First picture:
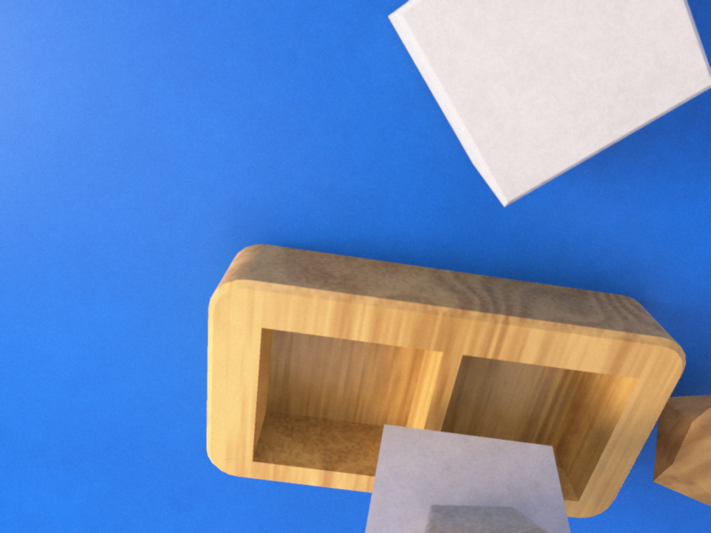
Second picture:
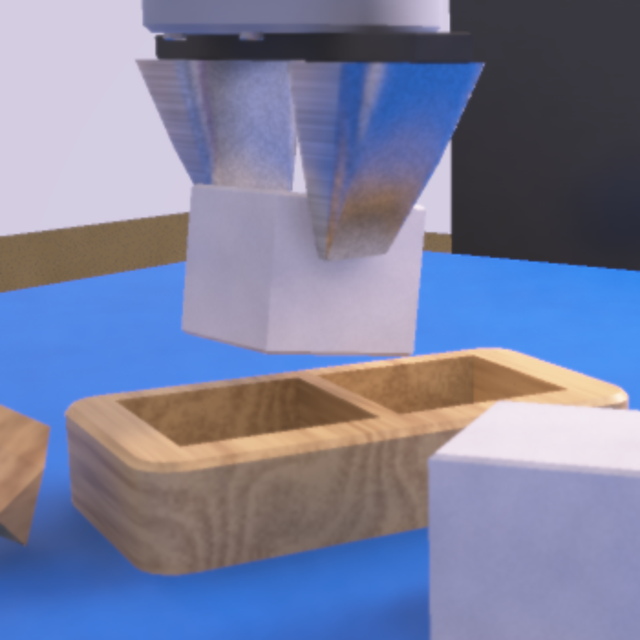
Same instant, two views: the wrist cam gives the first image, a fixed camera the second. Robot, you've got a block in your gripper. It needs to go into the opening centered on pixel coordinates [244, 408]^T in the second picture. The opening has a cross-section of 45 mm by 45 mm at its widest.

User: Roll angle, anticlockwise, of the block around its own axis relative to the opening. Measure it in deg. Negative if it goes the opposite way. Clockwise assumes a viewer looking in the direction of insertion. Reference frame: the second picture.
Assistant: 8
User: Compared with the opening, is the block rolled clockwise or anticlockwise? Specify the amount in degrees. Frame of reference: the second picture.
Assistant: anticlockwise, 8 degrees
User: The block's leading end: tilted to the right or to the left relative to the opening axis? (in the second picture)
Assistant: left
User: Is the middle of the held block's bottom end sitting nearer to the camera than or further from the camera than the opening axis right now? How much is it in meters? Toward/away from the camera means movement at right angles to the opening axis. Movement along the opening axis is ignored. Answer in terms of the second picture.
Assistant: further, 0.0165 m
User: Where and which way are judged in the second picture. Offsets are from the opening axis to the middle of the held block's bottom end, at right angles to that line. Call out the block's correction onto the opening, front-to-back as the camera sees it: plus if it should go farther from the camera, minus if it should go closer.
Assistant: -16.5 mm
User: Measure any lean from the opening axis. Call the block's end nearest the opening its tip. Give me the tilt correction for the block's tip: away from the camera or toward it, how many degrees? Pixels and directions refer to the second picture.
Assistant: Away from the camera, 6°
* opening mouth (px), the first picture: (525, 434)
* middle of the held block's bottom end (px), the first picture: (458, 487)
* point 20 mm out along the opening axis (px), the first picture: (549, 497)
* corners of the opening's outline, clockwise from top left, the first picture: (462, 354), (639, 378), (578, 501), (425, 482)
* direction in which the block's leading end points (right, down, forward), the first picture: [0.17, -0.46, 0.87]
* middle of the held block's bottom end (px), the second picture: (296, 345)
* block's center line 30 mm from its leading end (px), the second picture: (306, 216)
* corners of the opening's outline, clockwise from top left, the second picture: (114, 400), (298, 377), (380, 417), (179, 446)
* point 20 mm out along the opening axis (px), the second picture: (240, 320)
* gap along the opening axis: 0.0106 m
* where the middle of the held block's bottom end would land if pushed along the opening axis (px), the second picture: (298, 389)
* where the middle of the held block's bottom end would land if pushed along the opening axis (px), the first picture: (452, 455)
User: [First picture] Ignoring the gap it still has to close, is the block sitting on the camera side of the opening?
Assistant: No
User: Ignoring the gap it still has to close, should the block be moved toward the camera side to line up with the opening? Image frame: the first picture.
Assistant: Yes
